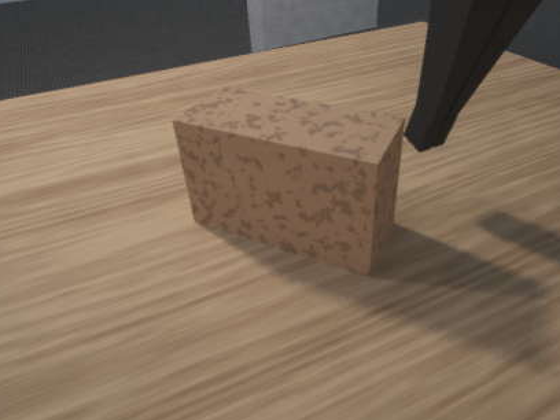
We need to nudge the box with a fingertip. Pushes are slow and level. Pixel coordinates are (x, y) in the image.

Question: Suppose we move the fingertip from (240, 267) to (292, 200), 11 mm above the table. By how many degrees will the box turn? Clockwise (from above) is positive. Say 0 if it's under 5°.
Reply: 0
